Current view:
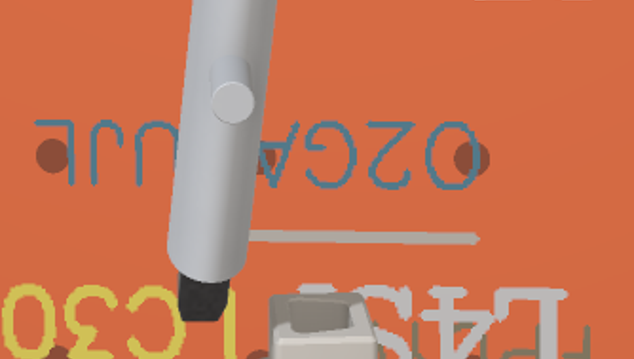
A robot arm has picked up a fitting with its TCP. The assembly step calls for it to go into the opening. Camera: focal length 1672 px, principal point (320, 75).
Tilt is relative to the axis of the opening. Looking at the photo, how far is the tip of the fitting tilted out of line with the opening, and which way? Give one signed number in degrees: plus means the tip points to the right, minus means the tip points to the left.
-6.7°
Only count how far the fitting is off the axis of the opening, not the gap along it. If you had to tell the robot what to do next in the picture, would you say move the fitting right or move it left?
I'd say move it right.
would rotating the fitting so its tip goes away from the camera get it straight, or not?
no
